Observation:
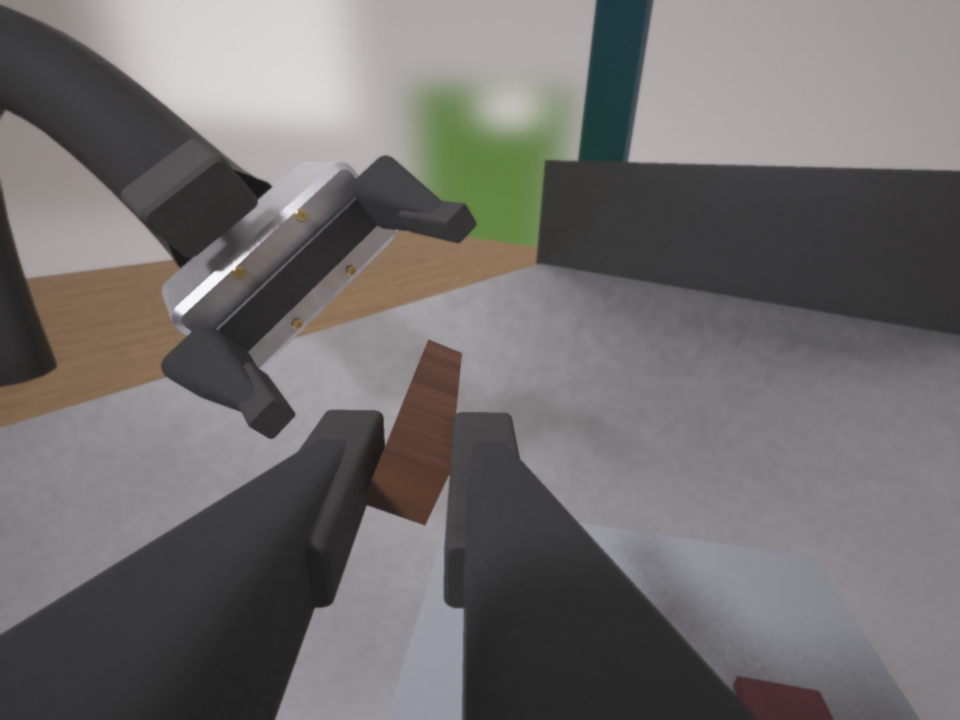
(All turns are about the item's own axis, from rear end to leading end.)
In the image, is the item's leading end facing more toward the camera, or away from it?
away
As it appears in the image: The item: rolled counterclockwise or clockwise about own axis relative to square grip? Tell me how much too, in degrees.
21.7° clockwise
